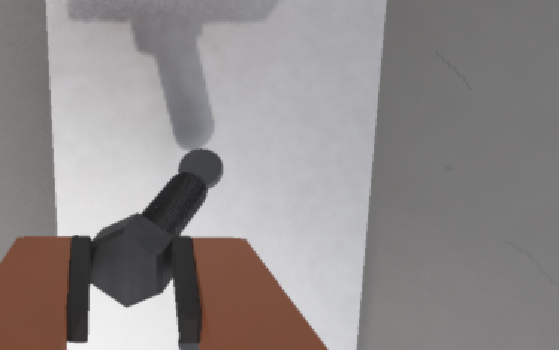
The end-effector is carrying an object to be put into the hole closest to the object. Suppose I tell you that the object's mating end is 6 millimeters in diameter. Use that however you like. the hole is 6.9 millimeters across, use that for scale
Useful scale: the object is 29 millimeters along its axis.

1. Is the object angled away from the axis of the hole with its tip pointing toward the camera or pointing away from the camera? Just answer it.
Away

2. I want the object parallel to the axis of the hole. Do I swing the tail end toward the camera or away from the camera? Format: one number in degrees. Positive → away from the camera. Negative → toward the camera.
6

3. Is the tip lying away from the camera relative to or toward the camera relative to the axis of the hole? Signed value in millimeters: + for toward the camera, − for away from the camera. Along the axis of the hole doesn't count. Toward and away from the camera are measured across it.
1

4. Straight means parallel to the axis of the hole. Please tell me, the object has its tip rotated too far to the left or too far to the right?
Too far to the right.

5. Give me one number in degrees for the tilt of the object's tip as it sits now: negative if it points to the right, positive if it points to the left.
-19°
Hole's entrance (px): [200, 169]
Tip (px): [188, 190]
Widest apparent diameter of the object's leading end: 40 px
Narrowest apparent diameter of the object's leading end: 36 px
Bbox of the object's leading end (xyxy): [169, 171, 207, 208]
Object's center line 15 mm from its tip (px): [157, 228]
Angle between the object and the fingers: 21°
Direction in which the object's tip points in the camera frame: [0.32, -0.38, 0.87]
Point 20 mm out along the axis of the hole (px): [213, 222]
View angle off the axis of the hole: 21°
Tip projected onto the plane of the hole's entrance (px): [184, 169]
